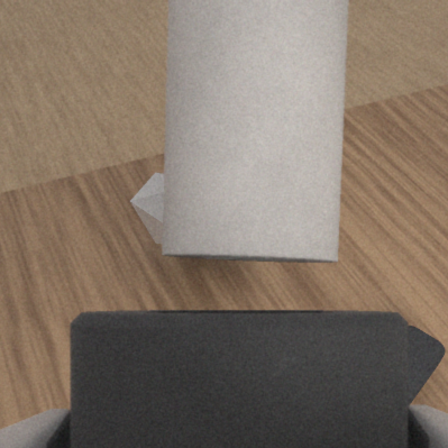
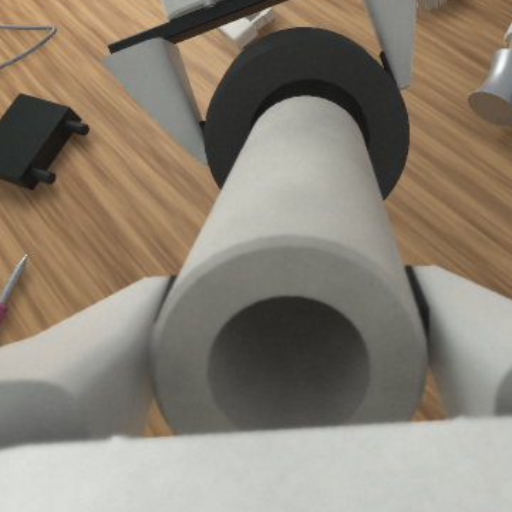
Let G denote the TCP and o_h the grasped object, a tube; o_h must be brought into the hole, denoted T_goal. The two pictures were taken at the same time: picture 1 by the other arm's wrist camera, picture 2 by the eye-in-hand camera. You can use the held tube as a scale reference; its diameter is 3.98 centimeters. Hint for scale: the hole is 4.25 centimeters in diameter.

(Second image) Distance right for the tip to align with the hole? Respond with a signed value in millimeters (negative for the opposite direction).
+2
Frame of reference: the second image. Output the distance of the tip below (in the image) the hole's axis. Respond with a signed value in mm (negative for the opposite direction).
+3
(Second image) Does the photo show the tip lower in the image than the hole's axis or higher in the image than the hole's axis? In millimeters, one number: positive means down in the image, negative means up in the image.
+3
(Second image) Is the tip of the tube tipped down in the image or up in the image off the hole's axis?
Down
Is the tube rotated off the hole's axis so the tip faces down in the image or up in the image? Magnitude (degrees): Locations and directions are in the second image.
Down, 2 deg
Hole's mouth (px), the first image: (239, 311)
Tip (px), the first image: (250, 258)
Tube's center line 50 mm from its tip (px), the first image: (258, 36)
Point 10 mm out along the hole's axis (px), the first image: (240, 267)
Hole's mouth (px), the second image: (309, 138)
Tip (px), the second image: (306, 154)
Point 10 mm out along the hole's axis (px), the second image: (310, 145)
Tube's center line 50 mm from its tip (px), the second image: (302, 198)
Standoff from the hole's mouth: 12 mm
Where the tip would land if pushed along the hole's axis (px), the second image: (305, 145)
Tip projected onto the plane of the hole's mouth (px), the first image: (250, 311)
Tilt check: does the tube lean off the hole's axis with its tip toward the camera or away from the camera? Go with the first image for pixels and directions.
Away
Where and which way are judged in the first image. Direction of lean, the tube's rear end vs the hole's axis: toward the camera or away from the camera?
Toward
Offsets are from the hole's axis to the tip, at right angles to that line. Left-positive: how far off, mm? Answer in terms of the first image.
-2 mm
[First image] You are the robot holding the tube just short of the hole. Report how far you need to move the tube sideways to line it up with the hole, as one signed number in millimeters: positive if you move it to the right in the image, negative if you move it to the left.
-2 mm
